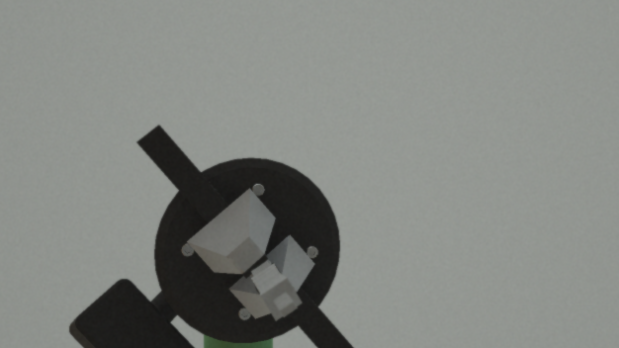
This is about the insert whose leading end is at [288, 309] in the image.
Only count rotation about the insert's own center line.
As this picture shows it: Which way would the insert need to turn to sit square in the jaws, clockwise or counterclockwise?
Counterclockwise
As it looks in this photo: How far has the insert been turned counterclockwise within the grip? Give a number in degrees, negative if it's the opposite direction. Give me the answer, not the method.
-10
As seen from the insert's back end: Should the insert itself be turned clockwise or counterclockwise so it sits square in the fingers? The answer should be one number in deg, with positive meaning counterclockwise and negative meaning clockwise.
-10
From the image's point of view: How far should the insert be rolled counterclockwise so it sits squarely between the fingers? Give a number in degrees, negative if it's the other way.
10
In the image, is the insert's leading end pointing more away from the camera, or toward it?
Toward
